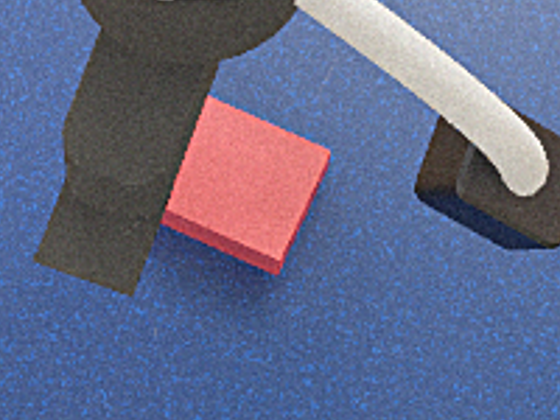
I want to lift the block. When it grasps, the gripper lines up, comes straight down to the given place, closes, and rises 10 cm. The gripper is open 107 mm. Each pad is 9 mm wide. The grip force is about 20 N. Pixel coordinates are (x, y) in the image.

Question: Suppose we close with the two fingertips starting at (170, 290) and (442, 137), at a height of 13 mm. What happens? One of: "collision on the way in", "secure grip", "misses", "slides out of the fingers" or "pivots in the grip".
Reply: slides out of the fingers
